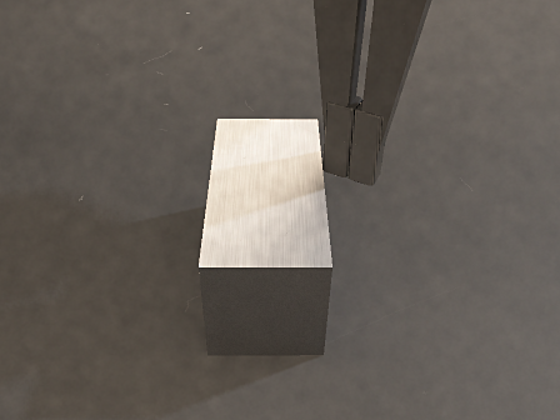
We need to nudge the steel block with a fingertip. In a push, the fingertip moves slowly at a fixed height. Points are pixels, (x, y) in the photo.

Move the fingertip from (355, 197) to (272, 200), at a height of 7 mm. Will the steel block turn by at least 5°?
Yes
